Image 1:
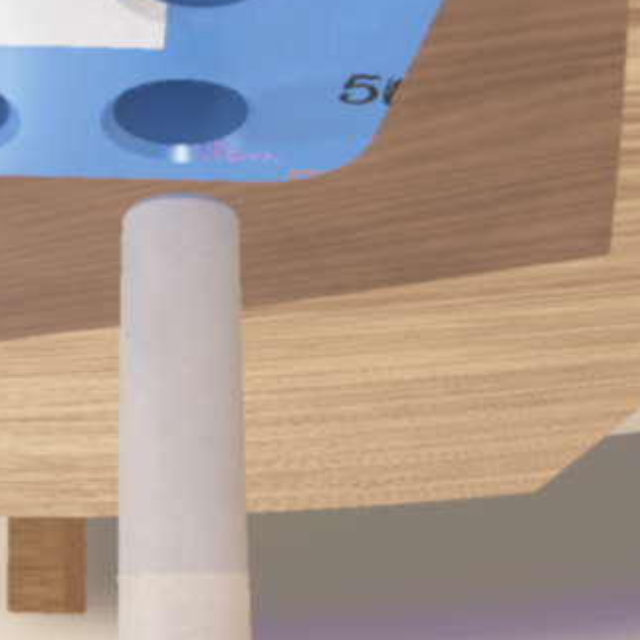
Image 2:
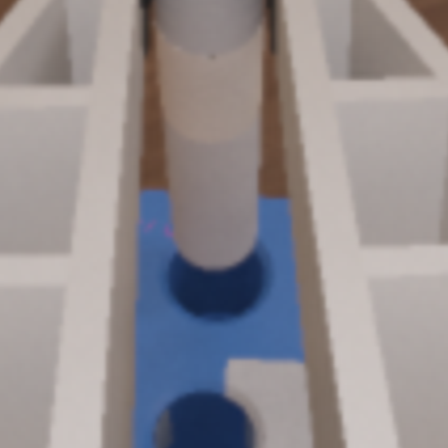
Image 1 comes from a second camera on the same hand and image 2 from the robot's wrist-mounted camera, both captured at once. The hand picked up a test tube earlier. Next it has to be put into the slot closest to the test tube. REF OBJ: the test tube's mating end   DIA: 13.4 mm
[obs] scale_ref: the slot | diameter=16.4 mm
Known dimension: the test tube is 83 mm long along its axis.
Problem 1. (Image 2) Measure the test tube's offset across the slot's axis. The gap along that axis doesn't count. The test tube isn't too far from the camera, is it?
Yes, it is.
